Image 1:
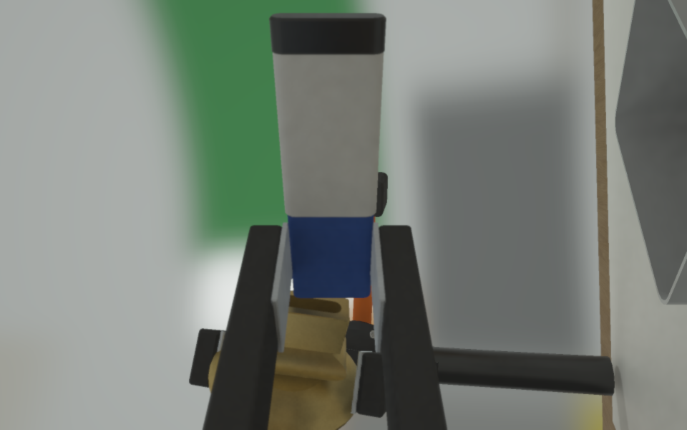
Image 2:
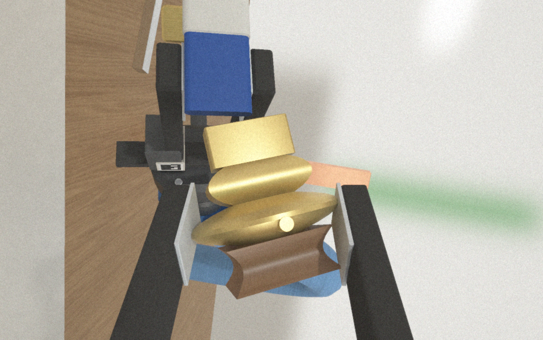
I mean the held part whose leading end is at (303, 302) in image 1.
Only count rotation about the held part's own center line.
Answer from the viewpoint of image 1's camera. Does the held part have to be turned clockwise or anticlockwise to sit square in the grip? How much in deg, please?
14° clockwise

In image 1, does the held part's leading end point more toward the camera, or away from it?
toward

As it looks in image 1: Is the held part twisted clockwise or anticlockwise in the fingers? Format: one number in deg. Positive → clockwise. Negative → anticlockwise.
-14
